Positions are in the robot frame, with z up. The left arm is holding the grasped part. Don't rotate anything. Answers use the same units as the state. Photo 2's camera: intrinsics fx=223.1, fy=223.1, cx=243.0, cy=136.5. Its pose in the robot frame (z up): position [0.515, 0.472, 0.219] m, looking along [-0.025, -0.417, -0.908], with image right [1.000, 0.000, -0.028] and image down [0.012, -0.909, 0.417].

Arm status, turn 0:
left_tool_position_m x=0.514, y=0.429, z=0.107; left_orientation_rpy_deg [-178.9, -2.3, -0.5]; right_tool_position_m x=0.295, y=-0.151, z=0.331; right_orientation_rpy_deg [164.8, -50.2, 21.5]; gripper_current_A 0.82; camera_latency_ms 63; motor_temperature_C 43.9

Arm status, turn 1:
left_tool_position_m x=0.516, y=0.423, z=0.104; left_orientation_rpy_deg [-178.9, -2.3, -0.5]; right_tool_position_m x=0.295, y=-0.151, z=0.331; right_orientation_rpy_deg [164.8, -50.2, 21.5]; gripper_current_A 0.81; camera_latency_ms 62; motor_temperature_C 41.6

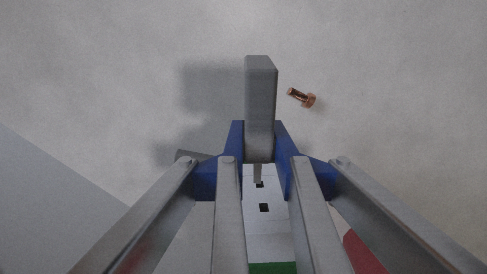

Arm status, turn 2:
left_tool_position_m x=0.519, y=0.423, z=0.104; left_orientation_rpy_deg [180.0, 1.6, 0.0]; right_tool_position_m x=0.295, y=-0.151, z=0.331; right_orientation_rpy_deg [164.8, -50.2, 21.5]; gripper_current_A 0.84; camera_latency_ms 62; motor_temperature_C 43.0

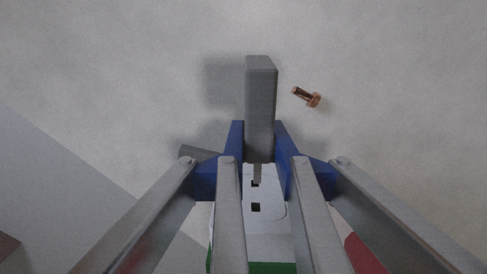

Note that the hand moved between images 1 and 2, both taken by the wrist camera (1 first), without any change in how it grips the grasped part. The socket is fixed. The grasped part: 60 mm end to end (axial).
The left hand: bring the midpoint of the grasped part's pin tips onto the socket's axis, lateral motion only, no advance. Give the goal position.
x=0.519, y=0.423, z=0.106

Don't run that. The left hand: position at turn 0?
x=0.514, y=0.429, z=0.107

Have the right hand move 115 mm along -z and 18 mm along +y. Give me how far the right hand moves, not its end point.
x=0.000, y=0.018, z=-0.115
